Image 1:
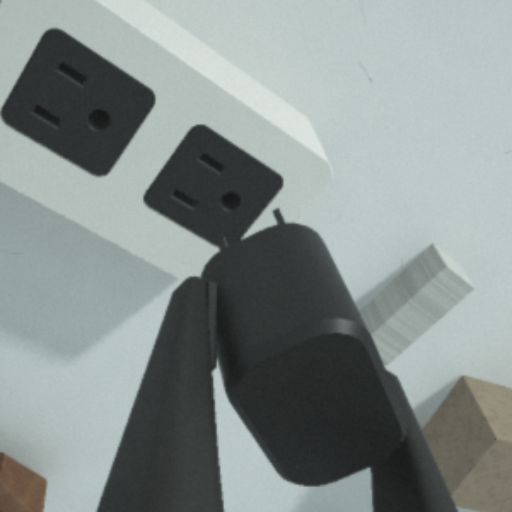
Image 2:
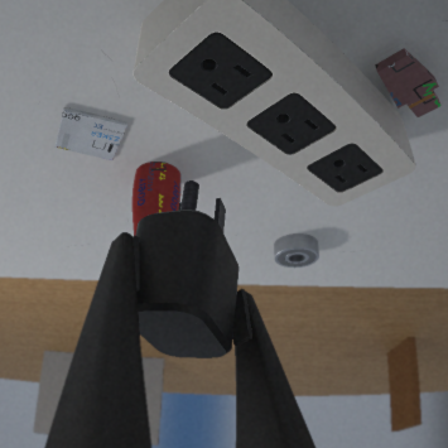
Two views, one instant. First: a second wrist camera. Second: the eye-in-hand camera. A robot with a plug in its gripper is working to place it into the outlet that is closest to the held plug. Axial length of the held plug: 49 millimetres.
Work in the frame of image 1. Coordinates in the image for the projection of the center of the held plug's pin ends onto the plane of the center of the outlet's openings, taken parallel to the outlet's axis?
[237, 156]
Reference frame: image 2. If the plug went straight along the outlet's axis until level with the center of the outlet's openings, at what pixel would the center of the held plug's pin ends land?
[200, 91]
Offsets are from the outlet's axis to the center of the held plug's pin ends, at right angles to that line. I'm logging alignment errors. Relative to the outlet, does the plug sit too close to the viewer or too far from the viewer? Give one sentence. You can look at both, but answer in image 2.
It sits too far from the viewer.
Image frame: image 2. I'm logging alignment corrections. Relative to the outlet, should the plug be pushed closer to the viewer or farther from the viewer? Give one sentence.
It should be pushed closer to the viewer.
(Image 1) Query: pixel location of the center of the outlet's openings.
[213, 191]
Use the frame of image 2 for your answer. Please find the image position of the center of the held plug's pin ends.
[197, 195]
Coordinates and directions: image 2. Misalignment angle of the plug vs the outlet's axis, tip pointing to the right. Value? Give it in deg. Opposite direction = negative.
4
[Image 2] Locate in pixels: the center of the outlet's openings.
[220, 73]
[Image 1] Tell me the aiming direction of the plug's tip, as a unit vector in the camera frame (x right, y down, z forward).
[-0.19, -0.63, 0.75]
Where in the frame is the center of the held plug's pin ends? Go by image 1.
[261, 251]
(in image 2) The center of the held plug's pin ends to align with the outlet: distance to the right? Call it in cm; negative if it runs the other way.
0.7
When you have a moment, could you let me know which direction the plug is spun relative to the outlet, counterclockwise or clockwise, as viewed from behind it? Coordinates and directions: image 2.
Clockwise
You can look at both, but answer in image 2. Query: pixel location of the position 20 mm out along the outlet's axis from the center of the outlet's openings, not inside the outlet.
[221, 111]
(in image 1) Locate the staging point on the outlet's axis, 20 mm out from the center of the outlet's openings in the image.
[219, 226]
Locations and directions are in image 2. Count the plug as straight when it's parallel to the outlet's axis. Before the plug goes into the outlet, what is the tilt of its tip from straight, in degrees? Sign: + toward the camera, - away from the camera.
-4°
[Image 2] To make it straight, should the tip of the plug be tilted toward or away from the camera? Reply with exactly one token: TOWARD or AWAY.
TOWARD
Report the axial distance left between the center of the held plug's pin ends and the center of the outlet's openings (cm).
4.9 cm
